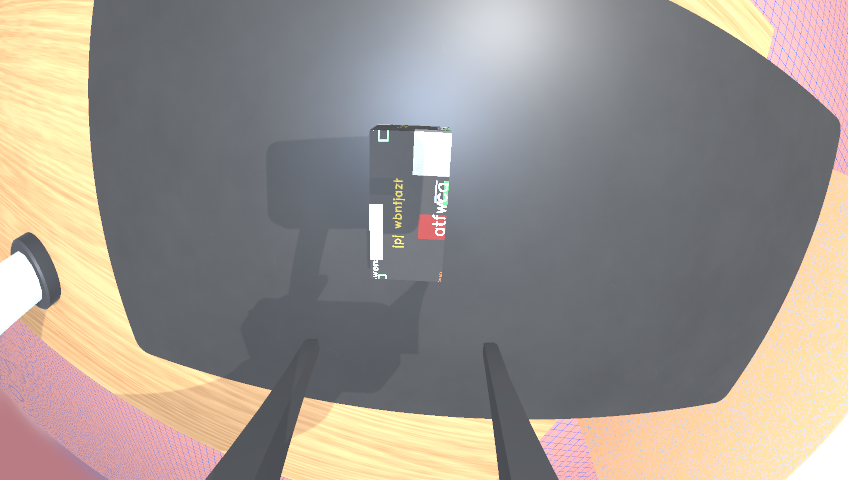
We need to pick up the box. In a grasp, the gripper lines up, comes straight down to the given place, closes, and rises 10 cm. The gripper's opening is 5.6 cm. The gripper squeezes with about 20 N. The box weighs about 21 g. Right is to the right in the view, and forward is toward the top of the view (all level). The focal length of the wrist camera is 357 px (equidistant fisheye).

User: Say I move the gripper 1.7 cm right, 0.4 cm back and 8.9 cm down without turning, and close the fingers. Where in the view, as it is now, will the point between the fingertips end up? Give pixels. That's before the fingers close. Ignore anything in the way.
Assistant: (443, 245)

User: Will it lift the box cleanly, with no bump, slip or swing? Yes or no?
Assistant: No

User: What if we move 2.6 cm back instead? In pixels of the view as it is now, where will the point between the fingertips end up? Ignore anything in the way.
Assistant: (402, 397)

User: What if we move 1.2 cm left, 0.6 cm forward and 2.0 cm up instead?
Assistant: (350, 375)
